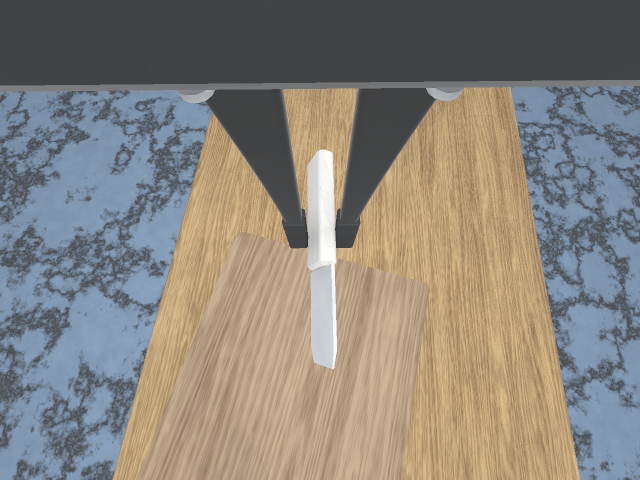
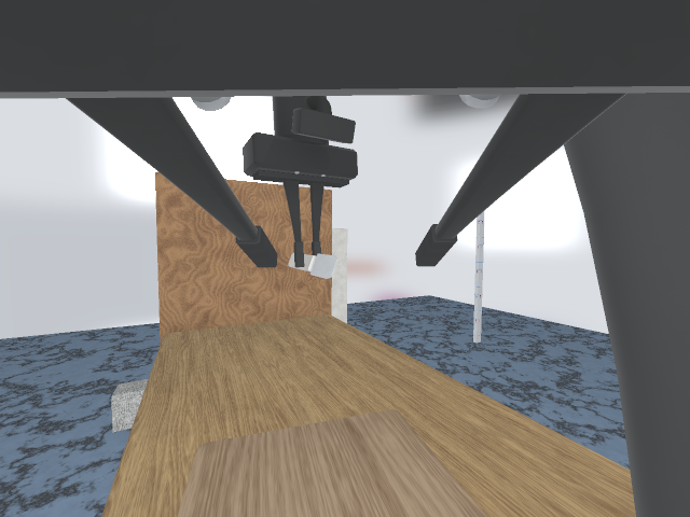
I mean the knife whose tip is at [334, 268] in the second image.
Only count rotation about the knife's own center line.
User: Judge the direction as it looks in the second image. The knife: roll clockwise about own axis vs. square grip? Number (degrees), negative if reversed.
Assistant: 23

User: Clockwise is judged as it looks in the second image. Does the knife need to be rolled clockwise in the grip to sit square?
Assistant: no

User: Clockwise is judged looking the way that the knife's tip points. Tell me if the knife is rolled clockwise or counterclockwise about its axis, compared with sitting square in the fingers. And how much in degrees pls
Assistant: counterclockwise, 23 degrees

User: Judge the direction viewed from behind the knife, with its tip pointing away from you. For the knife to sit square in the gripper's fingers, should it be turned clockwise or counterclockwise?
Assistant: clockwise
